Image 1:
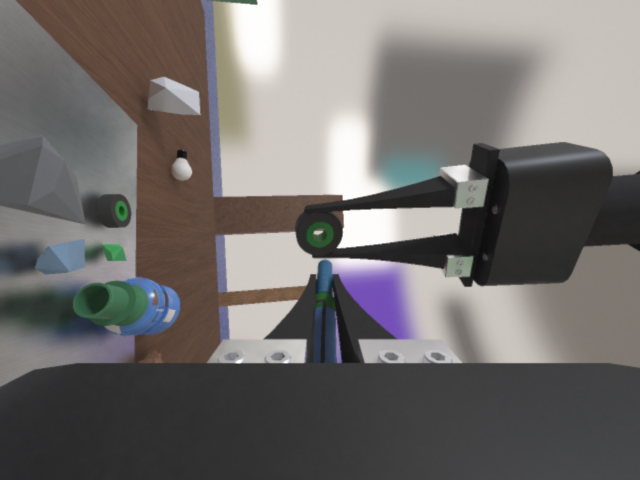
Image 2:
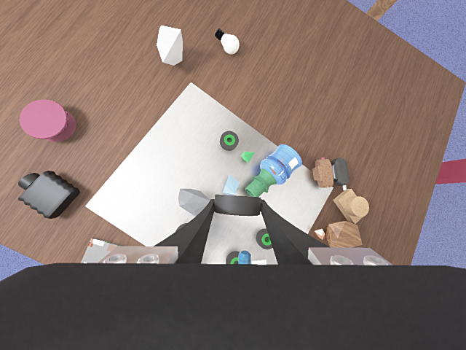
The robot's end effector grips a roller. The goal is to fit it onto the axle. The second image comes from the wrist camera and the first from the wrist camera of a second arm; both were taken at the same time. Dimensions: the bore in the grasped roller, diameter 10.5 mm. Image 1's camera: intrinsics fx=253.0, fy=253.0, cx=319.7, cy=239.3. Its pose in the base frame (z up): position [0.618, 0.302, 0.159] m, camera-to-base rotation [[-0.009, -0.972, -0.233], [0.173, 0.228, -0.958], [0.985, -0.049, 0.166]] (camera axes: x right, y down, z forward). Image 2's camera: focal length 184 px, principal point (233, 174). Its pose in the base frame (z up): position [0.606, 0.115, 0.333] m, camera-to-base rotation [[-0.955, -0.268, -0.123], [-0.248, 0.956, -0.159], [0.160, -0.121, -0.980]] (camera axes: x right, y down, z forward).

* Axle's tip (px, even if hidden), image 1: (325, 264)
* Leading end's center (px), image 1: (320, 235)
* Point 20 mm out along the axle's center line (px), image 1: (325, 248)
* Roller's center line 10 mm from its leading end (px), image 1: (318, 229)
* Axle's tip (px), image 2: (244, 252)
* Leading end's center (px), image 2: (236, 213)
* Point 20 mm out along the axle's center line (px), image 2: (245, 226)
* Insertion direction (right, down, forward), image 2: [-0.02, 1.00, 0.08]
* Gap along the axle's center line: 29.4 mm
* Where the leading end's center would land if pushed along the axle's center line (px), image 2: (236, 249)
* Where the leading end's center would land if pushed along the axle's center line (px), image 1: (318, 256)
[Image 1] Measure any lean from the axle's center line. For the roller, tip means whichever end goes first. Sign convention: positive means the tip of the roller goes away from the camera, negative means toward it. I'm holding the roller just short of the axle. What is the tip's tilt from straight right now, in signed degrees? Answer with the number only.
-5
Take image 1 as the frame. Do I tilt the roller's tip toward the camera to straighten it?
No.
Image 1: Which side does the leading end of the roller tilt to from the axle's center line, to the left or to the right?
Right
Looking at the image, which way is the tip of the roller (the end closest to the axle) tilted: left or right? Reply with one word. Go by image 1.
right
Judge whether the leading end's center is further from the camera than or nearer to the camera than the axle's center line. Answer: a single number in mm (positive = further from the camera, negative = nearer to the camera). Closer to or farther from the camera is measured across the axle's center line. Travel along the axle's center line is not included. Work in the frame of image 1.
-5.9
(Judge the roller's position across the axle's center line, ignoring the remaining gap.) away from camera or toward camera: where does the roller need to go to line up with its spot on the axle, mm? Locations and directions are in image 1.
away from camera, 5.9 mm
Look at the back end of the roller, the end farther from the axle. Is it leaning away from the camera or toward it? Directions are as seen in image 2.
Away
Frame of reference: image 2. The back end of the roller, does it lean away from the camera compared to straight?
Yes
